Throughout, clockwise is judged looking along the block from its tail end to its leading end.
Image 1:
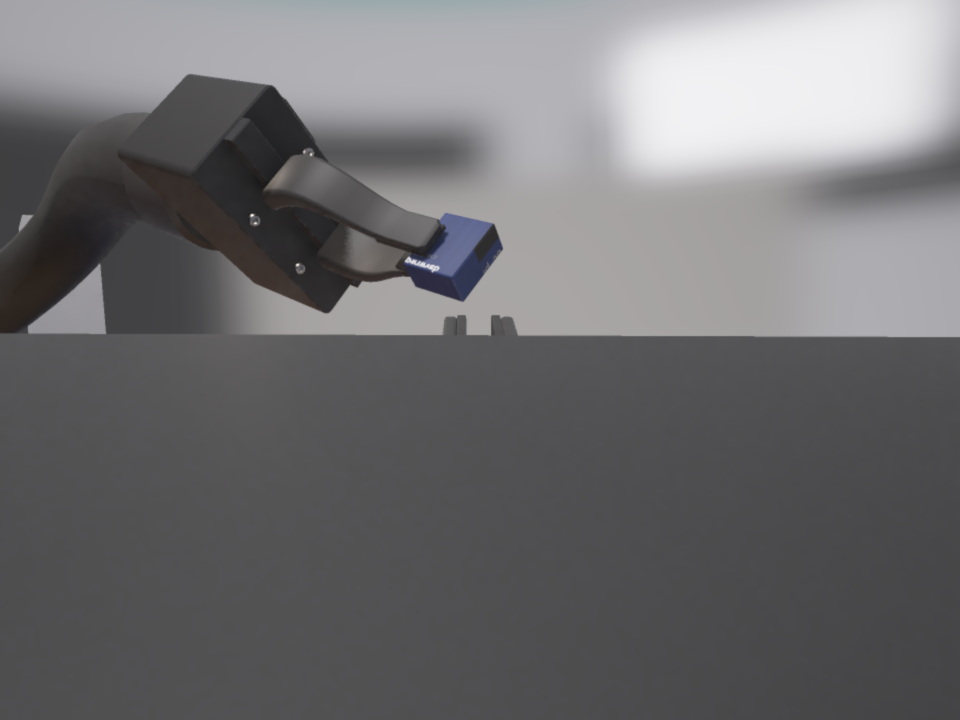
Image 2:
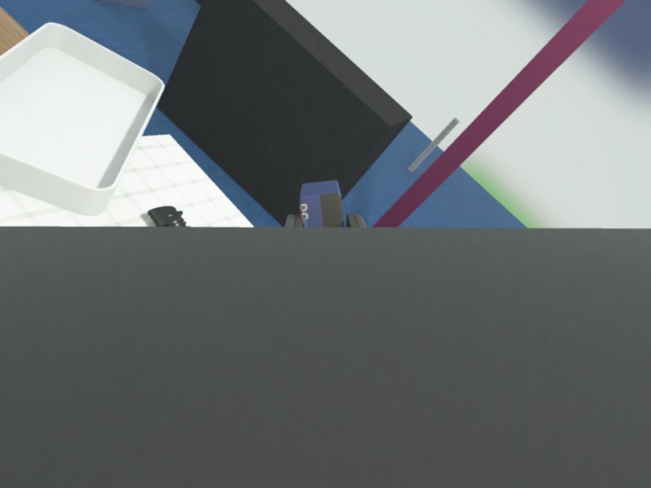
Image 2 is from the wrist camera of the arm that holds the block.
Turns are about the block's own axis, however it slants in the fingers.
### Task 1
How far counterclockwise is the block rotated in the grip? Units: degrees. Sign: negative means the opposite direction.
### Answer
6.6
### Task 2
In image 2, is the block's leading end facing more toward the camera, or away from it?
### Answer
away
